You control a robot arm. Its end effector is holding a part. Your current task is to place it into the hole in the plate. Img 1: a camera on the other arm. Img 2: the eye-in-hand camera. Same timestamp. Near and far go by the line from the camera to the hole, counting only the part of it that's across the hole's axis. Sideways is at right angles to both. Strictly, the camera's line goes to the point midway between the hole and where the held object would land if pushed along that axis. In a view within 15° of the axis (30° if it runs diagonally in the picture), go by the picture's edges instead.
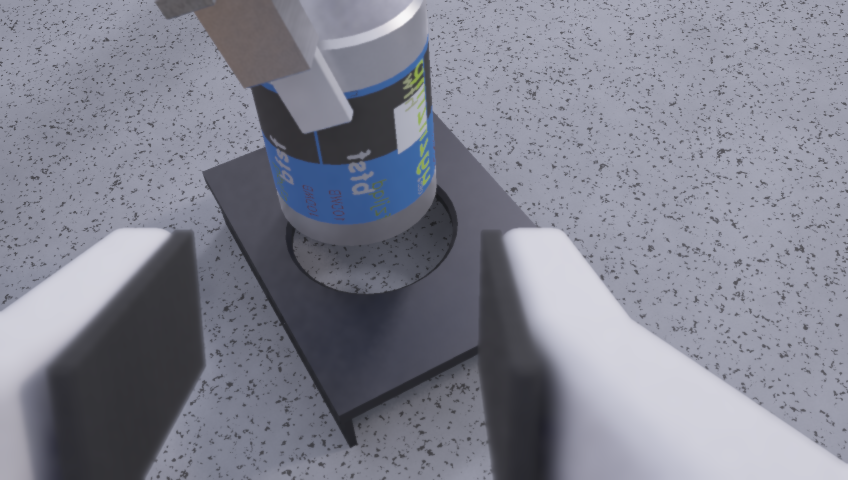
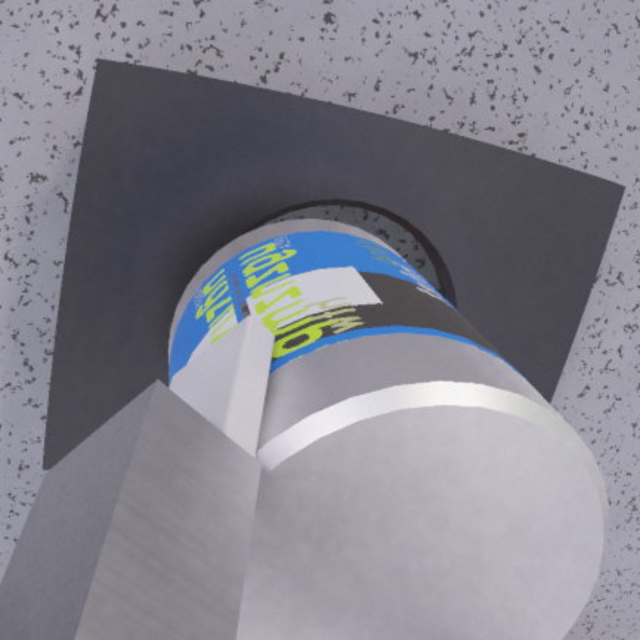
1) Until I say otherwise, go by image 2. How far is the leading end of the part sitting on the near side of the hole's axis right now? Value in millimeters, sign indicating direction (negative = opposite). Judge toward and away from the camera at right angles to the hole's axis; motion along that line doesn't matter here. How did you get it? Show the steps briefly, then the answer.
Image 2: leading end at (302, 347), hole at (328, 334)
Image 1: leading end at (358, 190), hole at (371, 225)
Let g be the gap along the axis, d the offset away from image 2's camera, and s the offset to the right in image 2
s ≈ -7.0 mm
In image 2 it looks -0.6 mm out along the axis: 0.43 g + 0.9 d + 0.04 s = -0.6
In image 1 it looks 14.3 mm out along the axis: 0.67 g - 0.65 d - 0.36 s = 14.3
Solving: g = 11.8 mm, d = -6.0 mm
Answer: 6.0
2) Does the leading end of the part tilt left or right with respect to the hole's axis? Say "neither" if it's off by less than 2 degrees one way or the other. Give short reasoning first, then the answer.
Leading end at (302, 347)
50 mm back along its center line: (349, 453)
If it were straight, that would be at (355, 456)
The difference has a component of 4.2 px left
At about 5.68 px/mm, that's 4.2 / 5.68 = 0.7 mm
Its tail end leans asin(0.7 / 50) = 1° that way, so its leading end points right
Answer: neither
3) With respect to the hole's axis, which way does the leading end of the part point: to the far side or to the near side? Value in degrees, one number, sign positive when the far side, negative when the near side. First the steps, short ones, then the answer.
If it were straight, the part would be seen about 25° from end-on
It's seen about 24° from end-on
Its tail end leans 25 - 24 = 1° to the near side, so its leading end points to the far side
Answer: 1
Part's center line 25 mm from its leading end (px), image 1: (351, 142)
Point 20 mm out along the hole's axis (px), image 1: (366, 190)
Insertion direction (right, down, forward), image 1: [0.05, 0.65, 0.76]
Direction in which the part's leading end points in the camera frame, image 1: [0.05, 0.67, 0.74]
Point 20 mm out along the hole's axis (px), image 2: (347, 367)
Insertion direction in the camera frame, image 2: [-0.19, -0.45, 0.87]
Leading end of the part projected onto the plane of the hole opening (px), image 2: (293, 328)
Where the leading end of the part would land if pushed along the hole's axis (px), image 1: (361, 211)
